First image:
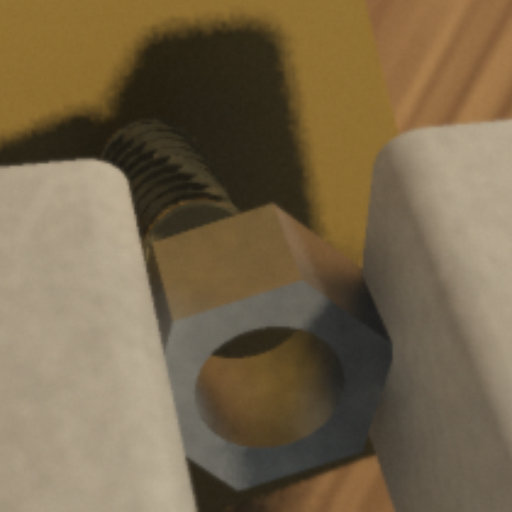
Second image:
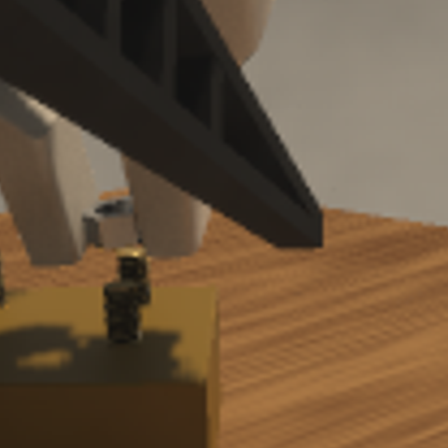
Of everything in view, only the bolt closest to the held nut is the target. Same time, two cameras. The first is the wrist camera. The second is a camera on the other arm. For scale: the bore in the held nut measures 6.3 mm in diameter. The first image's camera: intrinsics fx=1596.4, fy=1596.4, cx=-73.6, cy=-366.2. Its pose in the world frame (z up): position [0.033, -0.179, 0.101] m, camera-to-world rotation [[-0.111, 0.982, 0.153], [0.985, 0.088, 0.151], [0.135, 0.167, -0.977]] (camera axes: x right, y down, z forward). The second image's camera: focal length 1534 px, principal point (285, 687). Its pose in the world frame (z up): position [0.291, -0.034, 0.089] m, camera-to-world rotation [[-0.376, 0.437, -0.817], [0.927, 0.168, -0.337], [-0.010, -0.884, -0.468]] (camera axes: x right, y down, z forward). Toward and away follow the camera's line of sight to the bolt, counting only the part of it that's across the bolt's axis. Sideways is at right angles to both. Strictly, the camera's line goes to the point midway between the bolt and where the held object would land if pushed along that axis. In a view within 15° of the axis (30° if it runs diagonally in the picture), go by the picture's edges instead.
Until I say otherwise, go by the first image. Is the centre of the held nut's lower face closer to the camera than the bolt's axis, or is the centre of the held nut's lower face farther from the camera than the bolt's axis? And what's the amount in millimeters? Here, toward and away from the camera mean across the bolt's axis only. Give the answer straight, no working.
Closer, 1.6 mm
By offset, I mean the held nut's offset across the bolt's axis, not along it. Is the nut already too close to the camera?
Yes
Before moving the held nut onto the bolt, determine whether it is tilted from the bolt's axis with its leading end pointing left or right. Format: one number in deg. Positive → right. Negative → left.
8
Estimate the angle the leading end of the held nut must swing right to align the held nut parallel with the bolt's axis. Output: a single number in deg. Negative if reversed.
-8
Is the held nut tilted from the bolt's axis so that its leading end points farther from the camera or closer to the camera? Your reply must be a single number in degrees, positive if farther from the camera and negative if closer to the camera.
-5
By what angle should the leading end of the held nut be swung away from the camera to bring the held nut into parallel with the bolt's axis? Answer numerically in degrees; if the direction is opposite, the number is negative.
5
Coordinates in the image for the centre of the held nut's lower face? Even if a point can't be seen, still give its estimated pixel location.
(241, 301)
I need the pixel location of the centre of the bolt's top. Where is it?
(198, 256)
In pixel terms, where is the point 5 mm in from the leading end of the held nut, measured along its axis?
(268, 386)
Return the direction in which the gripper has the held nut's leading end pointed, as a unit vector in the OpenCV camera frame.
[-0.05, -0.31, 0.95]
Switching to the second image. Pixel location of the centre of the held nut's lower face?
(121, 239)
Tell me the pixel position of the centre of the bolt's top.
(120, 284)
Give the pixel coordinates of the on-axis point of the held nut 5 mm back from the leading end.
(115, 207)
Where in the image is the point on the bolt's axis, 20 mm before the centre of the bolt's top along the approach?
(112, 152)
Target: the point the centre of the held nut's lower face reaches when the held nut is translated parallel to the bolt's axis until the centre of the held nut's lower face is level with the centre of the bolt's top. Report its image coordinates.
(124, 282)
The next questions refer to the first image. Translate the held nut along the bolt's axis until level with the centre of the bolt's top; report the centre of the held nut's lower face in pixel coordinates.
(196, 223)
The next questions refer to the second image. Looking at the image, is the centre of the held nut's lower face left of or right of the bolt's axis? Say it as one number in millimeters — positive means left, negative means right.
-0.5
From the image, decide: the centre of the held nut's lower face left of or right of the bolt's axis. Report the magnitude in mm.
Right, 0.5 mm
